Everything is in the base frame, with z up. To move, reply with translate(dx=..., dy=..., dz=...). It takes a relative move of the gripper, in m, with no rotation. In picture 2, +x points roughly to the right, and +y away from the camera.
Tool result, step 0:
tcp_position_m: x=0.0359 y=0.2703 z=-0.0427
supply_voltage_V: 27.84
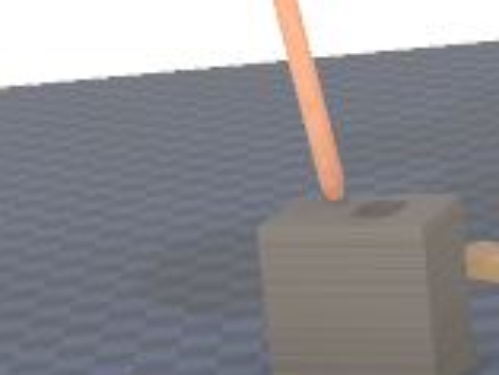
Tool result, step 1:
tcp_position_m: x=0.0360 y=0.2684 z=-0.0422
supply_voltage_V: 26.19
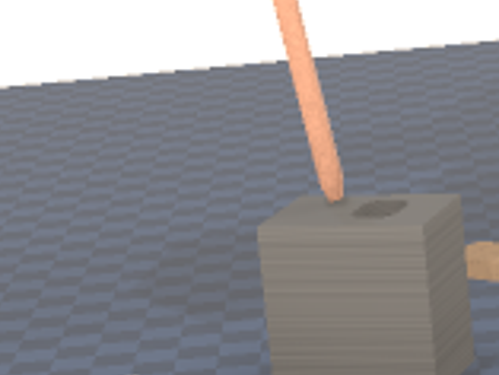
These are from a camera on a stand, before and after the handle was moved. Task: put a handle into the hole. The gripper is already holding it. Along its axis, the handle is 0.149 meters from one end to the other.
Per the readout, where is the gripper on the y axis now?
0.2684 m
